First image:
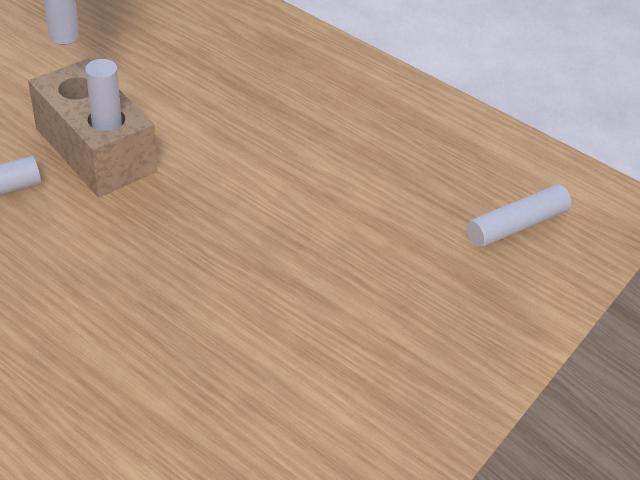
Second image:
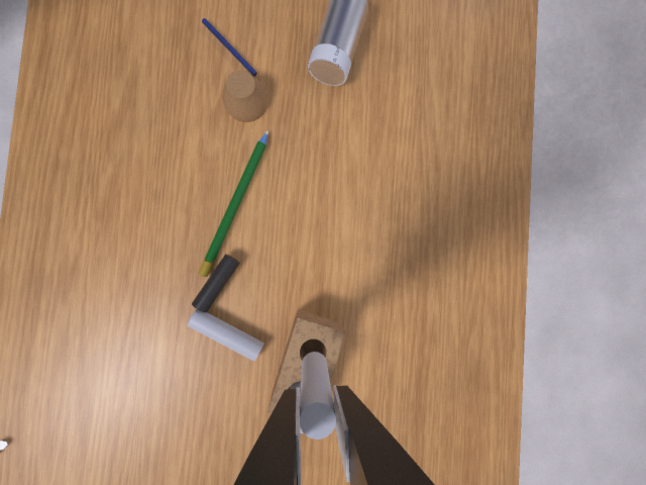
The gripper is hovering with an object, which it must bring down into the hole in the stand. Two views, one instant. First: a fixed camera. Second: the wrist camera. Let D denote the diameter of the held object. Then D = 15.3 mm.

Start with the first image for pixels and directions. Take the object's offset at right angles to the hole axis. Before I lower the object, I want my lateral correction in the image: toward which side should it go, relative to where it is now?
The right.

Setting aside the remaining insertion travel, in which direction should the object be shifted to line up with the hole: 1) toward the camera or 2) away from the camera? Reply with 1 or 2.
1

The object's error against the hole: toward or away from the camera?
Away
